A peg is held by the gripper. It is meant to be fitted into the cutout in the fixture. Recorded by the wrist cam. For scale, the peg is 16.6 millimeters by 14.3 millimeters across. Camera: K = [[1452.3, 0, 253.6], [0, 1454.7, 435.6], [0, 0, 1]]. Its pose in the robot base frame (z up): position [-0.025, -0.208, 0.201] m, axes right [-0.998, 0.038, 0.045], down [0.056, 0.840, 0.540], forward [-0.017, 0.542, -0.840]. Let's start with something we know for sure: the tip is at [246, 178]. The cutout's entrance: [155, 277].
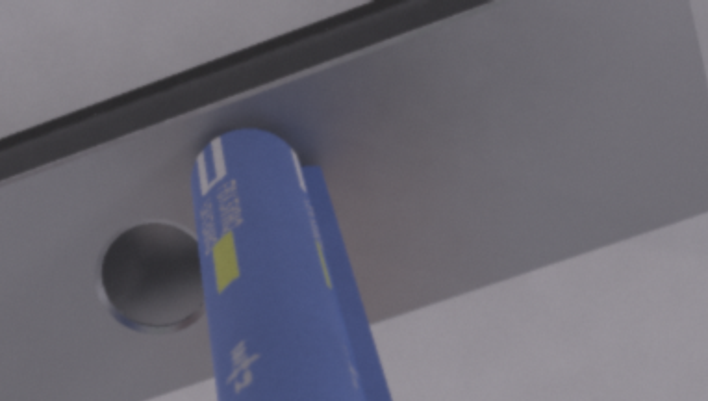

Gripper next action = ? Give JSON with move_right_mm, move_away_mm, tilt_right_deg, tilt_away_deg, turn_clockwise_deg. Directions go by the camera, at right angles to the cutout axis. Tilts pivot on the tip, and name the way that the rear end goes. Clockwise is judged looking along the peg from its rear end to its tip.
{"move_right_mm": -10.4, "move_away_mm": 15.7, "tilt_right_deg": -6, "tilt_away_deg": -8, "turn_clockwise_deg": -20}
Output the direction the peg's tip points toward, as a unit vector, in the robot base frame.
[0.04, -0.02, -1.00]
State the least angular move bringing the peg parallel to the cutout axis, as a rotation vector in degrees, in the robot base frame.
[9, 5, 0]
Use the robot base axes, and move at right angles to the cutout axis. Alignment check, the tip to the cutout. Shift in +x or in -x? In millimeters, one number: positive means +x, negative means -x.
12.8
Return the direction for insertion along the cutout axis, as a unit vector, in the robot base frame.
[-0.04, 0.12, -0.99]
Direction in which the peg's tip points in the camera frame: [-0.09, -0.56, 0.83]
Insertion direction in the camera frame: [0.00, -0.43, 0.90]
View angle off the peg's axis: 24°
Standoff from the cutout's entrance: 2.7 mm
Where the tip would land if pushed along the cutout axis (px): [246, 173]
